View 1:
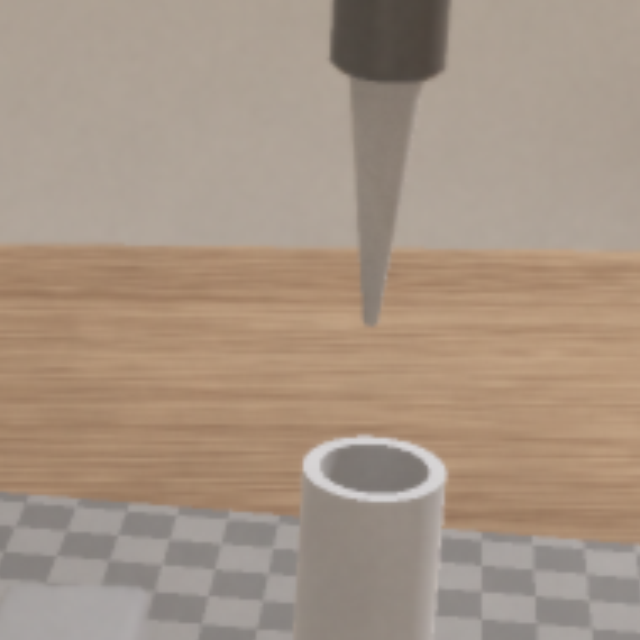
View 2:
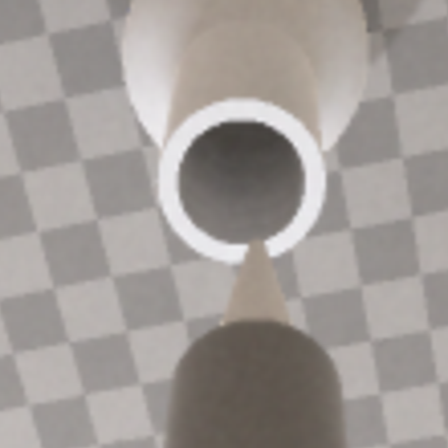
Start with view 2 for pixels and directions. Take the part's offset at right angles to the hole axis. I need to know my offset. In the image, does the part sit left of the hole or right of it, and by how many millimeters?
Right of it, 2.1 mm
